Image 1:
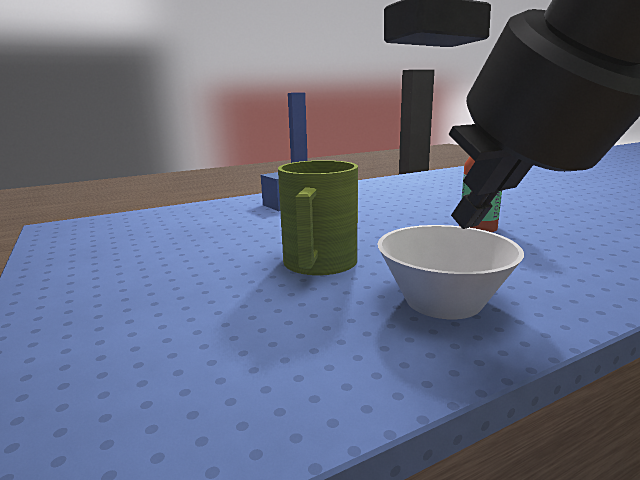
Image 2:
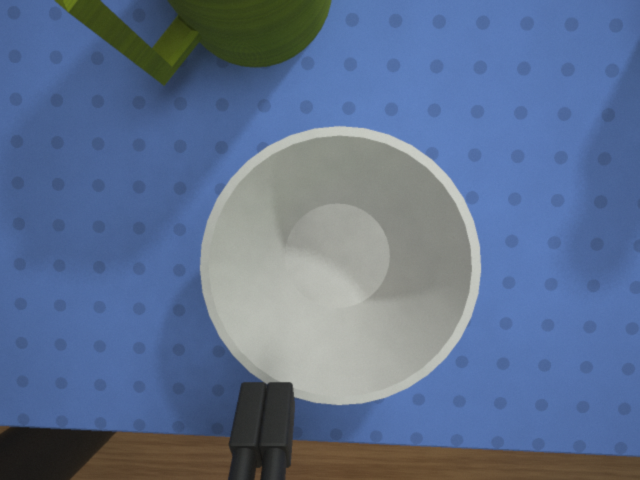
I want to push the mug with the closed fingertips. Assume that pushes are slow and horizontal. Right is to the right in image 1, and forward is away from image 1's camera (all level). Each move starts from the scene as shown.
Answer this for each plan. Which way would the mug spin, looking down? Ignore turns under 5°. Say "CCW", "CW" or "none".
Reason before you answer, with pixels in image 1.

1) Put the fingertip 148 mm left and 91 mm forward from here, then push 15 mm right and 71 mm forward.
Center of mass: (318, 223)
Path: (263, 194) to (286, 178)
Looking along the push, its line passes 37 mm left of the center of mass.
Pushing on the left turns it clockwise.
Answer: CW

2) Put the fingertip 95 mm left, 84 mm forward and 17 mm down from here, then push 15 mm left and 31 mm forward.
Center of mass: (318, 223)
Path: (324, 213) to (307, 205)
Looking along the push, its line passes 16 mm left of the center of mass.
Pushing on the left turns it clockwise.
Answer: CW
